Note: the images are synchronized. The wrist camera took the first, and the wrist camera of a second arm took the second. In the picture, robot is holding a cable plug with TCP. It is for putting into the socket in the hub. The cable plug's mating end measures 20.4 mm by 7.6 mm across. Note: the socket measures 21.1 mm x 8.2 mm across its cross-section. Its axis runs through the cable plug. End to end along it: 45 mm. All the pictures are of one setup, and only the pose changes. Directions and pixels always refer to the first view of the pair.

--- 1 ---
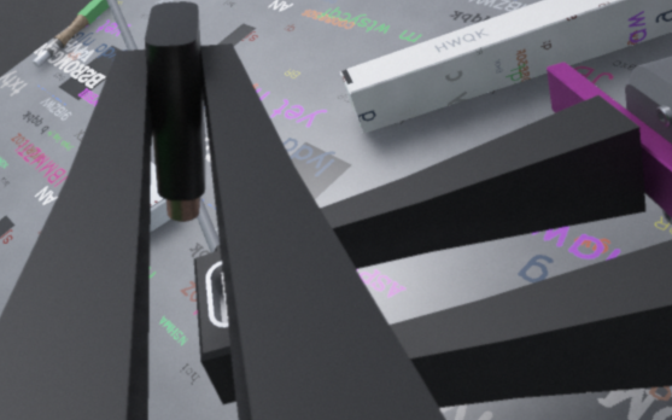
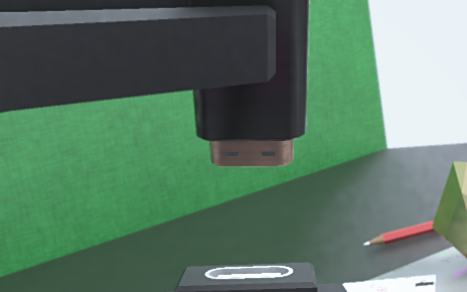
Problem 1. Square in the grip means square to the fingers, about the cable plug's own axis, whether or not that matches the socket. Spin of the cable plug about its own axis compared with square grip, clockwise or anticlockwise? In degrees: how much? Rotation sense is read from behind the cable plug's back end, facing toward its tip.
clockwise, 4°

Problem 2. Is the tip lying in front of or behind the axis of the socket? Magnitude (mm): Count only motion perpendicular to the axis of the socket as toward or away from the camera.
behind, 2 mm
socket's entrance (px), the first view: (227, 291)

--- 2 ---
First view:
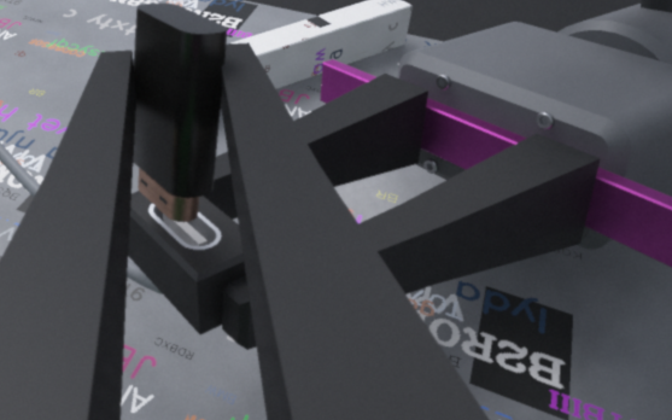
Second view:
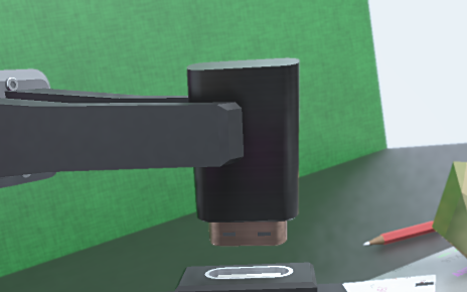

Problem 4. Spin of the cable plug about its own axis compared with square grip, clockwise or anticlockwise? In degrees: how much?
anticlockwise, 30°

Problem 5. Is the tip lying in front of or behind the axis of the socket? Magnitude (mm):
in front, 2 mm

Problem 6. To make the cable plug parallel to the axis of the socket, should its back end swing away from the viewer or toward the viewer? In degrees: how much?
toward, 6°
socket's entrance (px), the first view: (183, 222)

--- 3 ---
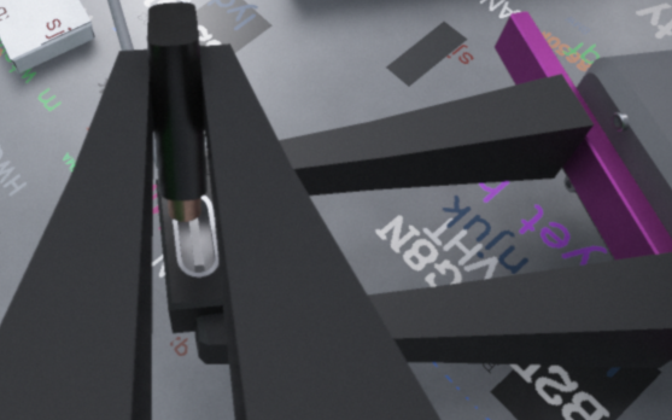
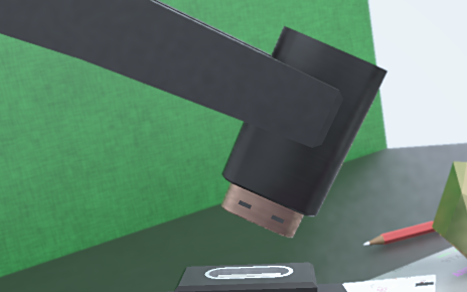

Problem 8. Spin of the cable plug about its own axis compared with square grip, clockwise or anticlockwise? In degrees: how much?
0°

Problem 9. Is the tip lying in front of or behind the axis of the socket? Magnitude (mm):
behind, 3 mm

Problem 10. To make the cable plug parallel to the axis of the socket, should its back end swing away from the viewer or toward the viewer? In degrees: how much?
toward, 26°
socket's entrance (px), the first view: (195, 232)

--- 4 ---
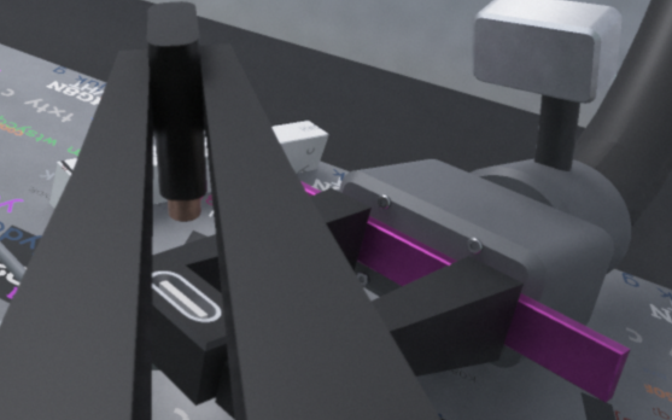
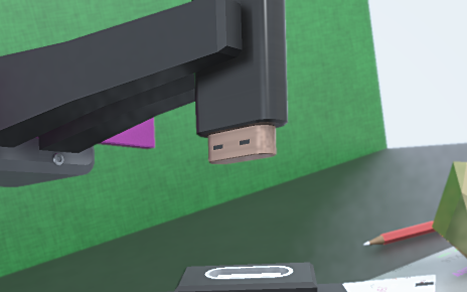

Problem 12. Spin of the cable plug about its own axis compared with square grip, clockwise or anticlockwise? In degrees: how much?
0°

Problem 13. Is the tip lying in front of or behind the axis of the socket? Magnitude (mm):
in front, 4 mm

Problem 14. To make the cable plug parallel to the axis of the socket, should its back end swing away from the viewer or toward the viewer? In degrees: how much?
away, 10°
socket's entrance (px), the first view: (183, 295)
